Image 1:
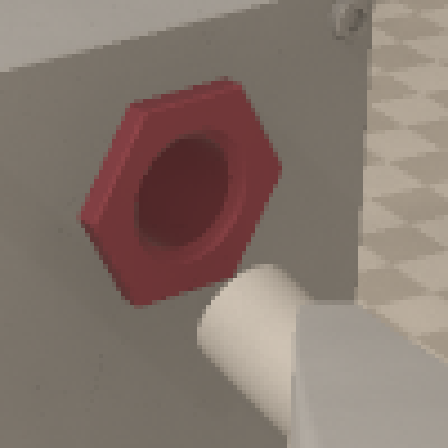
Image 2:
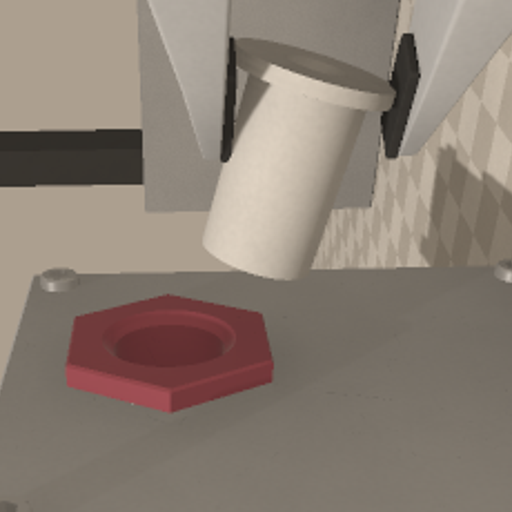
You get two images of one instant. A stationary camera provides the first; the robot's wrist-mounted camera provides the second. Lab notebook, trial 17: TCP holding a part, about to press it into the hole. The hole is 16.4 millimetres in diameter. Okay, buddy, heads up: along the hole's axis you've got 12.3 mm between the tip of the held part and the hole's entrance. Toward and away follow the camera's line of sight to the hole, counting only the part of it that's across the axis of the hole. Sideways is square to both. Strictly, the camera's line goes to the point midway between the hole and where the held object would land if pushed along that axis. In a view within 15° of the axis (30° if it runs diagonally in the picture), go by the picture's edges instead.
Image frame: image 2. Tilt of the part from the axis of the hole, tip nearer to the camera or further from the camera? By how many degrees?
0 degrees
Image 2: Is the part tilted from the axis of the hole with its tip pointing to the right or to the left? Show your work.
Tip at (256, 254)
20 mm back along its center line: (302, 109)
If it were straight, that would be at (261, 104)
The difference has a component of 41.3 px to the right
At about 7.8 px/mm, that's 41.3 / 7.8 = 5.3 mm
Its rear end leans asin(5.3 / 20) = 15° that way, so its tip points to the left
Answer: Left
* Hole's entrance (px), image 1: (191, 197)
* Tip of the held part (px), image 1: (244, 312)
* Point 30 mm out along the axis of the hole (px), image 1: (335, 274)
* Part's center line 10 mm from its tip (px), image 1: (288, 356)
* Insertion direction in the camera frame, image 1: [-0.63, -0.31, 0.71]
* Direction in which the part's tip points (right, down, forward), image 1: [-0.59, -0.55, 0.60]
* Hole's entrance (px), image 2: (168, 336)
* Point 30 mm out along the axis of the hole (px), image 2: (164, 124)
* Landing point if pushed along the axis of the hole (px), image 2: (253, 335)
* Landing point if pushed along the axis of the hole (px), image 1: (187, 280)
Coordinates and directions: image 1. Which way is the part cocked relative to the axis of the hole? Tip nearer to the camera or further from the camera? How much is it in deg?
9 degrees nearer
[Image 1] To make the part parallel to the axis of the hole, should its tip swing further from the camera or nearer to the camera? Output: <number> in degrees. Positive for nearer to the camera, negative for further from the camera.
-9
